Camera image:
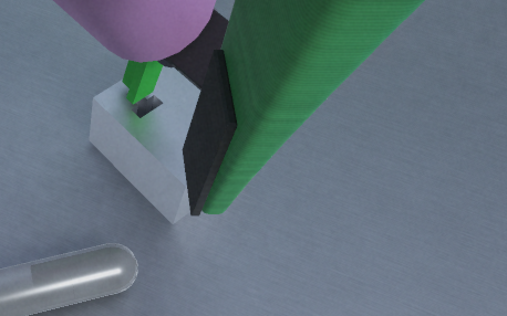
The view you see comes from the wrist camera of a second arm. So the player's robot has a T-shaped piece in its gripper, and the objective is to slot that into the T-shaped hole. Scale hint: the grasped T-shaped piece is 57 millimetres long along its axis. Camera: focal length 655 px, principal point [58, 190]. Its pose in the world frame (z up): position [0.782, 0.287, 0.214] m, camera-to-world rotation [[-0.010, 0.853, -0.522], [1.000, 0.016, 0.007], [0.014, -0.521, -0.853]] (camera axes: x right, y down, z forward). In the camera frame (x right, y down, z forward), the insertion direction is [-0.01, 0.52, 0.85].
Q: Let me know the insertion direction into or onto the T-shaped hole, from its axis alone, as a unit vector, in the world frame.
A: [0.00, 0.00, -1.00]
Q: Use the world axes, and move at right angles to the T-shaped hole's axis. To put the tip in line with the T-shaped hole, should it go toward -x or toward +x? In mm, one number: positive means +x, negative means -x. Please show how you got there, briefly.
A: Move to the right ≈ 4.2 mm, along [0.19, 0.98, 0.00]
Move away from the viewer ≈ -3.3 mm, along [-0.98, 0.19, 0.00]
x: 4.2 × 0.19 + -3.3 × -0.98 = 4.0 mm
=> +4.0
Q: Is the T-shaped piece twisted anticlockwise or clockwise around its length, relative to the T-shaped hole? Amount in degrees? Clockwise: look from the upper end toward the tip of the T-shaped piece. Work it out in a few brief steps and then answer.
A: Across its tip, its midline runs from [125, 82] to [141, 98]
Matched to the T-shaped hole, that would run from [125, 82] to [141, 98]
So it's rolled about 0°
=> 0 degrees
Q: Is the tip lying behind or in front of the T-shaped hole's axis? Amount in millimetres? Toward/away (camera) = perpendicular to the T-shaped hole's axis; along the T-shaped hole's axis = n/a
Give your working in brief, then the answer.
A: Tip at [133, 90], T-shaped hole at [141, 100]
Gap along the axis ≈ 2.4 mm
Pushed straight in, it lands at [132, 93]
Its miss has a component of 5.8 px away from the viewer
Scale that way ≈ 1.76 px/mm
Offset = 5.8 / 1.76 = 3.3 mm
=> 3.3 mm behind
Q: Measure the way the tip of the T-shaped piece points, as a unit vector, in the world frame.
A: [-0.06, -0.09, -0.99]
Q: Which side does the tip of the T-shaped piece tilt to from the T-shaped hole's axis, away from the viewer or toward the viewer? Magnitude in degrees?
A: 2 degrees away
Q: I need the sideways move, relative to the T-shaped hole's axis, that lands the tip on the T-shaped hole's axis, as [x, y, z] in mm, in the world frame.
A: [4.0, 3.5, 0.0]
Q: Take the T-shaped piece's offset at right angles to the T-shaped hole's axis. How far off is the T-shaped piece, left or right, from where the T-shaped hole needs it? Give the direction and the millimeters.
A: 4.2 mm left
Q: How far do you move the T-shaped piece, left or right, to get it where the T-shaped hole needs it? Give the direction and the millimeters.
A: 4.2 mm right
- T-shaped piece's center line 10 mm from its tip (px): [138, 76]
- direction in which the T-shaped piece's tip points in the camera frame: [-0.10, 0.47, 0.88]
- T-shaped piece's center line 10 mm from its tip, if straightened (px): [136, 74]
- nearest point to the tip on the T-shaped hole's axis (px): [142, 97]
